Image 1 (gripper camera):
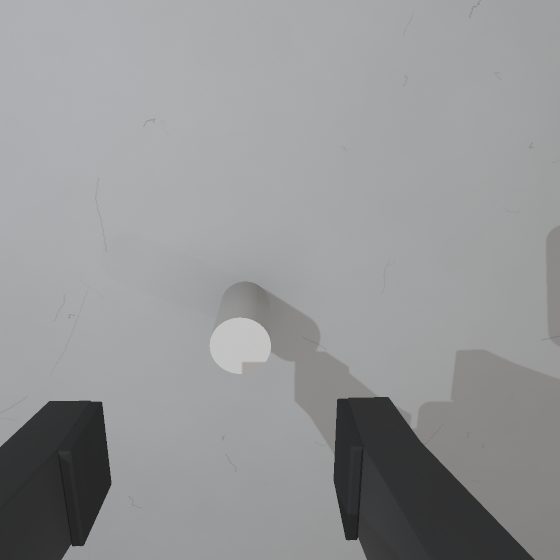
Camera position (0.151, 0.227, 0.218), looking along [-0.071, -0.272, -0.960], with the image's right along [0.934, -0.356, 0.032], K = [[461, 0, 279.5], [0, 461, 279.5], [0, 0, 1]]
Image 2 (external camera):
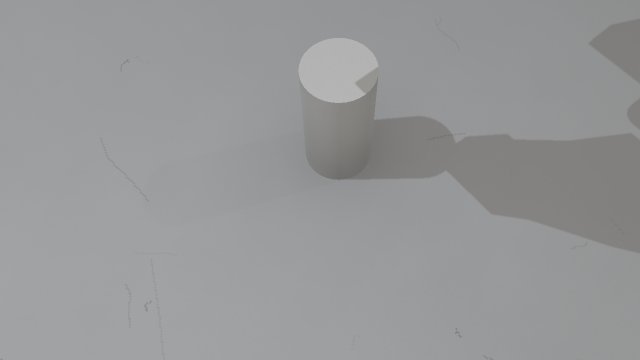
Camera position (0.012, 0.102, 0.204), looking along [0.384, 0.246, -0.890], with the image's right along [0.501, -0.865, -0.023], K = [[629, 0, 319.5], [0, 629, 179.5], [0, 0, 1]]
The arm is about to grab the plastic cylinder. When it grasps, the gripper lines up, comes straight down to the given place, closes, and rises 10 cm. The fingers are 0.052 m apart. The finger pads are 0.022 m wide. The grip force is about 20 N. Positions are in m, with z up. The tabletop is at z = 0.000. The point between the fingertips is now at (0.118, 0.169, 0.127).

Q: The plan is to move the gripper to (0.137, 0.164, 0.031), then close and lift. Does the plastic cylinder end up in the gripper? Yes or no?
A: No

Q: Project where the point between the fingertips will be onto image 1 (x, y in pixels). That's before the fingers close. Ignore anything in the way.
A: (287, 299)

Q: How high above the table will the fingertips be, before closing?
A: 0.031 m

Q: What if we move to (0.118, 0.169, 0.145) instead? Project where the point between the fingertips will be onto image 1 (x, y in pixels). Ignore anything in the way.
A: (213, 501)

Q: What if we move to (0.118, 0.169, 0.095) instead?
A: (231, 375)

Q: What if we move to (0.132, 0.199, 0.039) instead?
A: (245, 232)
